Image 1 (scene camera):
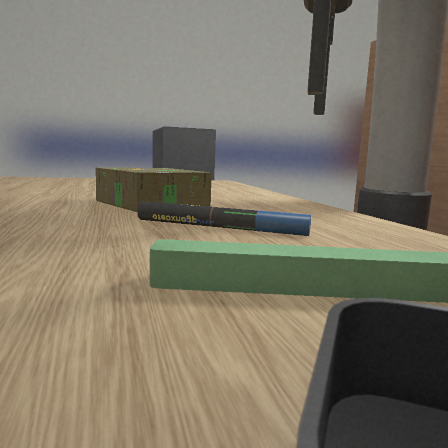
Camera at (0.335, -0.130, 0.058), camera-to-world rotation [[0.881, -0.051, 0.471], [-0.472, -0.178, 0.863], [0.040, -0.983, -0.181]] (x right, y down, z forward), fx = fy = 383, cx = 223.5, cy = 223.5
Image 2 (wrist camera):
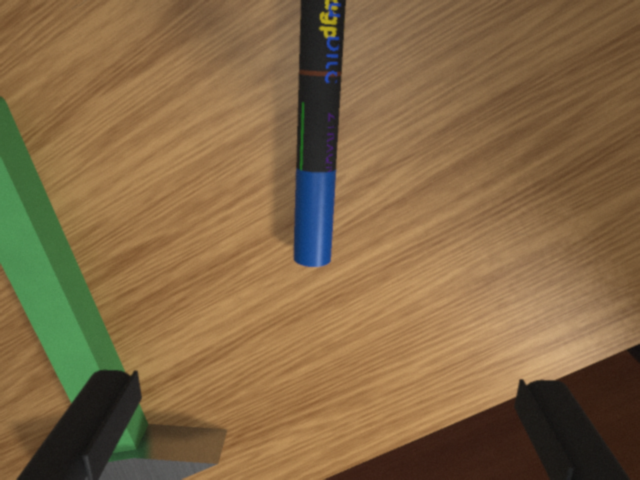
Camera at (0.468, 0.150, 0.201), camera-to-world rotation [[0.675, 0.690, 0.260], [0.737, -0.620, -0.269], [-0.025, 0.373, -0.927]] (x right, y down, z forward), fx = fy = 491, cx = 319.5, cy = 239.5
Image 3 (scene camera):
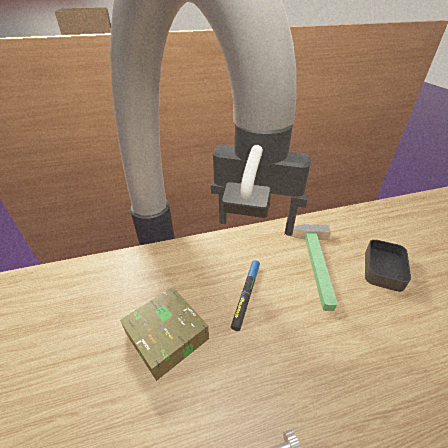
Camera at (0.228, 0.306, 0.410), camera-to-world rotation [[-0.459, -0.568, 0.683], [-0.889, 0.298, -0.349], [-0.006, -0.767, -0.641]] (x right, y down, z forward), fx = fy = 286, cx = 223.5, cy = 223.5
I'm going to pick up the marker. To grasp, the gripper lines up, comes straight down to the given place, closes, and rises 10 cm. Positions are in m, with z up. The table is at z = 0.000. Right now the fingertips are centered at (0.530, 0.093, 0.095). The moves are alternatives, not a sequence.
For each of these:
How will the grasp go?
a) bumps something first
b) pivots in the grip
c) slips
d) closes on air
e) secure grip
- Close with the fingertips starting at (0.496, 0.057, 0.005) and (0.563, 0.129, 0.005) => e
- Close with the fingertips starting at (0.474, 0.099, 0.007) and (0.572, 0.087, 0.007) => c
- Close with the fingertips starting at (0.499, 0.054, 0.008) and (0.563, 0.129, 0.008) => e
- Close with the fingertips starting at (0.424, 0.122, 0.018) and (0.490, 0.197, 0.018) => d
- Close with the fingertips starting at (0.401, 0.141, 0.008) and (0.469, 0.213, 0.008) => e
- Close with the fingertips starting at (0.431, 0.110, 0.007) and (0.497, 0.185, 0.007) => e
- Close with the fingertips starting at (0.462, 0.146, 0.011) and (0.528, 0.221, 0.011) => a
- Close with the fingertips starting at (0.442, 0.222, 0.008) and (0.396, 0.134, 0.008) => a
